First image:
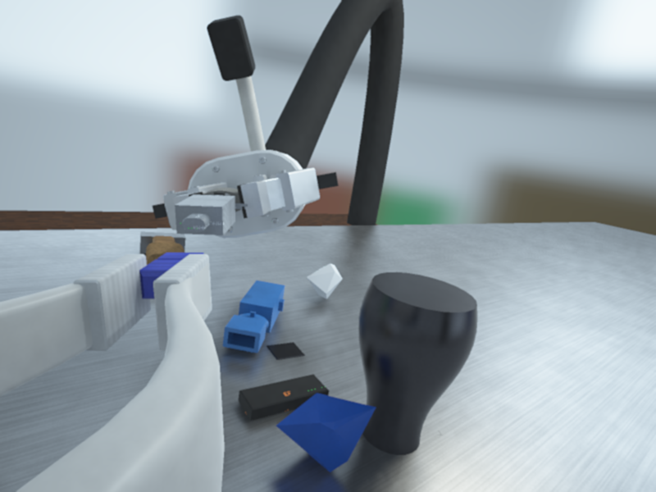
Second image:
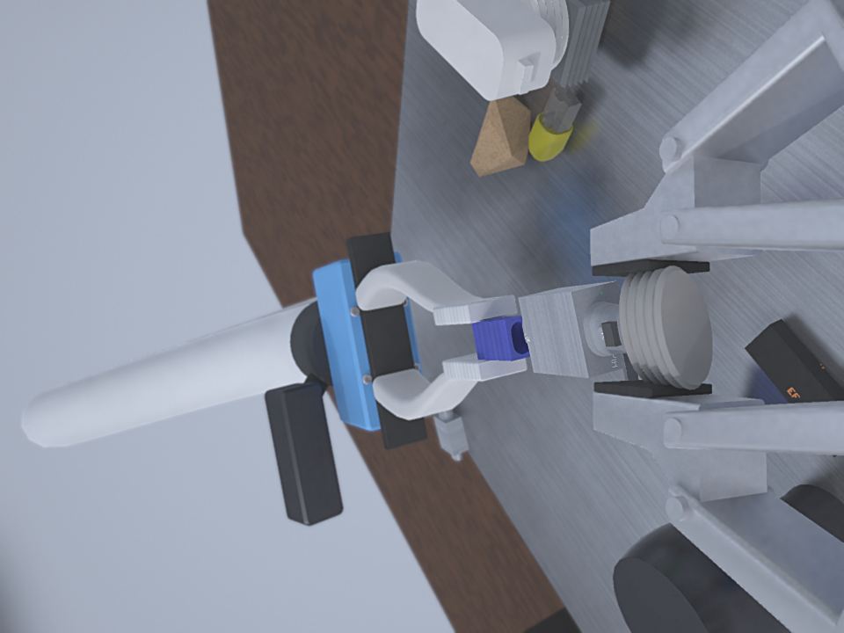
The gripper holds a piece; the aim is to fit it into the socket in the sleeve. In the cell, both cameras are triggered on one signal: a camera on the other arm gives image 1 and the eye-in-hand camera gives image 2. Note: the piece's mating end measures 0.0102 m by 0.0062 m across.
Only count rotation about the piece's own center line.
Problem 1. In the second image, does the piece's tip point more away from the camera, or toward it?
away
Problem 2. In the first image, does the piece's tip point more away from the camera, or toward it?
toward
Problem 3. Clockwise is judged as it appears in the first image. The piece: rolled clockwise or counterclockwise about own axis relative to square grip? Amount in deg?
12 degrees clockwise
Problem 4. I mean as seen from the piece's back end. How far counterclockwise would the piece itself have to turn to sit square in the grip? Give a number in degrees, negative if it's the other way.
-12
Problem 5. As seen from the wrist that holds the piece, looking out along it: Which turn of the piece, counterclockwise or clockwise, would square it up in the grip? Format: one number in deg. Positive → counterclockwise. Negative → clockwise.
-12
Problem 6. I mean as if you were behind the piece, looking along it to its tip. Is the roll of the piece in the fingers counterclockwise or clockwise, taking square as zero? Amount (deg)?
12 degrees counterclockwise
